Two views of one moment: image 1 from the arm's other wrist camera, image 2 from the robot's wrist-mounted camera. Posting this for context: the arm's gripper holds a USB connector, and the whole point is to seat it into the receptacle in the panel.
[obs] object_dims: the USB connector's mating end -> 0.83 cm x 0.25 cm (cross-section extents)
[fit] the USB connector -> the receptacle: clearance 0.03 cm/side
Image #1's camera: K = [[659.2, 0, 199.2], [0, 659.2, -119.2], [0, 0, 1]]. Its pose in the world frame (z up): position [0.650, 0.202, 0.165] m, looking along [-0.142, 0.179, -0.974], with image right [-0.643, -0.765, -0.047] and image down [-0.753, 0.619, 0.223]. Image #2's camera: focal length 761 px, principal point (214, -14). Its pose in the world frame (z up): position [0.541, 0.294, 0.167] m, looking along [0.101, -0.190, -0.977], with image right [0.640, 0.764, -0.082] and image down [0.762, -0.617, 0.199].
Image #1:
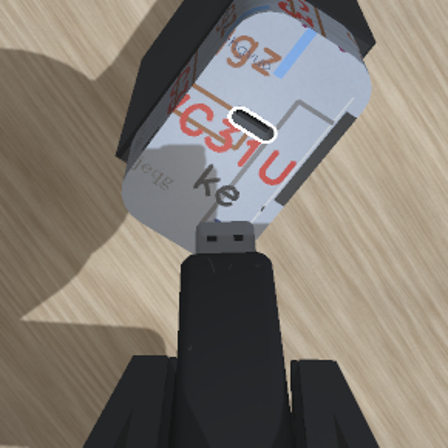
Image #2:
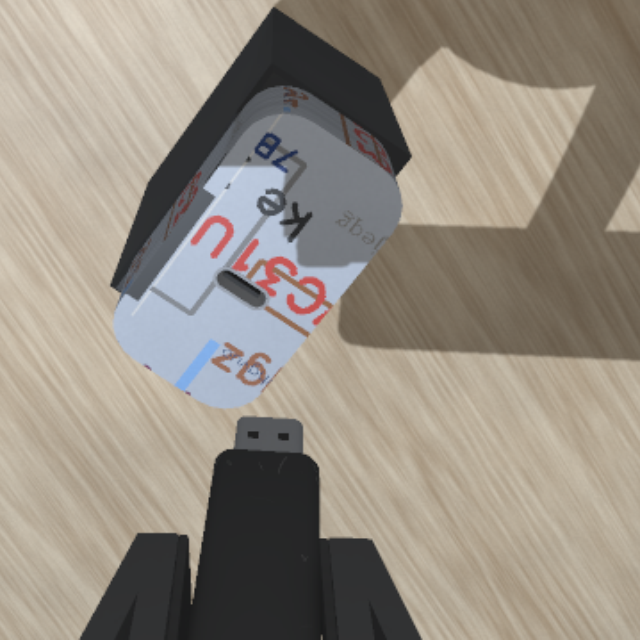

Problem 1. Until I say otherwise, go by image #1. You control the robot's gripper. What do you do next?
Swing the USB connector's rear end 2 degrees to the left, pivoting on its leading end. Twist it 36 degrees clockwise, as seen from its rear end. Shift the USB connector 5 mm to the right and 1 mm away from the viewer. Then slide it straight in.
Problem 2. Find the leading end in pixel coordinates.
(224, 227)
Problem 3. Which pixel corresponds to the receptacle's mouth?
(252, 124)
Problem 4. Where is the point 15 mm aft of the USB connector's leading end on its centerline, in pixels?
(228, 321)
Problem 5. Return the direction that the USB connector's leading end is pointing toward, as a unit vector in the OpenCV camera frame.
[0.00, -0.25, 0.97]
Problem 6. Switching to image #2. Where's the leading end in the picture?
(270, 424)
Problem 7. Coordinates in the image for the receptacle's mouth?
(241, 288)
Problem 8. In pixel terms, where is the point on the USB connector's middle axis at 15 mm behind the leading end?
(262, 528)
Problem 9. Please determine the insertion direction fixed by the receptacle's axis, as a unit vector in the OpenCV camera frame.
[0.08, -0.20, 0.98]
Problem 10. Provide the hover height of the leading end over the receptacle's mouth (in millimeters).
27
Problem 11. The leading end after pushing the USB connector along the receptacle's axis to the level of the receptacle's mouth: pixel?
(271, 296)
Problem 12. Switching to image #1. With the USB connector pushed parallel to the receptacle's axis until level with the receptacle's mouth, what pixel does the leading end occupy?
(226, 118)
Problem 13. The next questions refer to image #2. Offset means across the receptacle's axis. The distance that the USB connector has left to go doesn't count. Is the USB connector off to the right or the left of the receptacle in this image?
The right
